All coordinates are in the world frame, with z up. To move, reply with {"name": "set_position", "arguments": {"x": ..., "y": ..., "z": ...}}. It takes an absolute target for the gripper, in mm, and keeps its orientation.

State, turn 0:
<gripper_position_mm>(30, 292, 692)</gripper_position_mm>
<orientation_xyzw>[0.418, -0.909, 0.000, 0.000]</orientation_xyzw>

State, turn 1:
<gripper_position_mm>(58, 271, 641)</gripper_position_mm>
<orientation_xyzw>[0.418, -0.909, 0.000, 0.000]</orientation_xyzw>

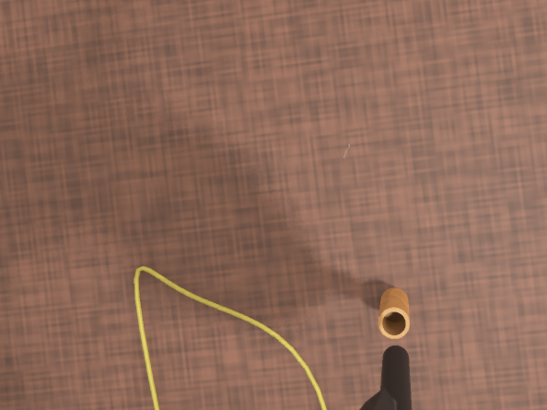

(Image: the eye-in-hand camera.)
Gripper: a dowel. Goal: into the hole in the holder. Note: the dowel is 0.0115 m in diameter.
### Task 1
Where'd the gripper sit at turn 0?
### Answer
(30, 292, 692)
